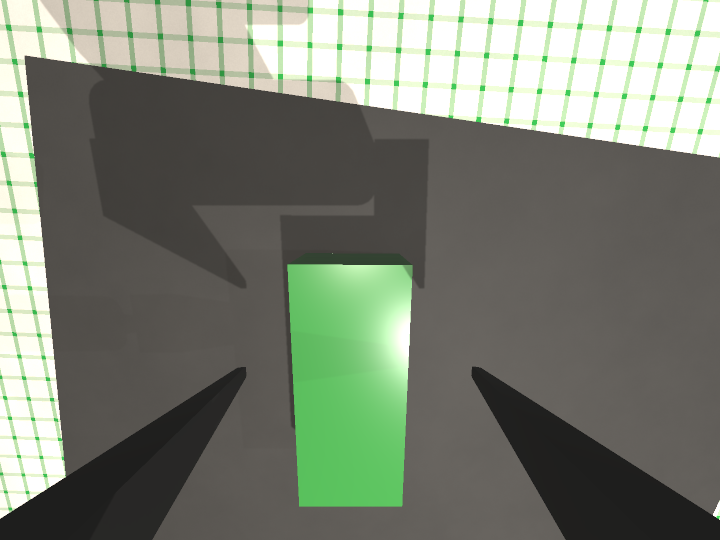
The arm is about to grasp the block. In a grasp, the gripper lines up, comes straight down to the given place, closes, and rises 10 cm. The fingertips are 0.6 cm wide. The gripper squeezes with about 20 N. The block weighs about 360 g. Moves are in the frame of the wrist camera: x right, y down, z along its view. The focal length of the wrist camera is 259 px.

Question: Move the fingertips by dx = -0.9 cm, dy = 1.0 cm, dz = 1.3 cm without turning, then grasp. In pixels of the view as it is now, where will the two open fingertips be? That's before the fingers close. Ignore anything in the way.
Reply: (239, 381) and (443, 381)

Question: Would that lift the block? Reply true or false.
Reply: false

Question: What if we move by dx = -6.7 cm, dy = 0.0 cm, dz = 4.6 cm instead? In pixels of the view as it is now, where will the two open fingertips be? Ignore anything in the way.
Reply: (175, 343) and (339, 343)

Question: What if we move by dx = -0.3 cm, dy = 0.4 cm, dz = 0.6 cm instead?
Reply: (245, 374) and (459, 374)

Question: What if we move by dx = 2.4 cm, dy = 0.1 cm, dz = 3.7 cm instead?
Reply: (311, 349) and (484, 349)

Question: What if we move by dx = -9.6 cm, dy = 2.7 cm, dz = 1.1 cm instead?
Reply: (68, 415) and (276, 414)

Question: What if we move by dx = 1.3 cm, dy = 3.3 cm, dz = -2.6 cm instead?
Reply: (251, 486) and (535, 485)

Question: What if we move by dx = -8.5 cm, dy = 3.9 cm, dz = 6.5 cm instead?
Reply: (167, 390) and (315, 390)
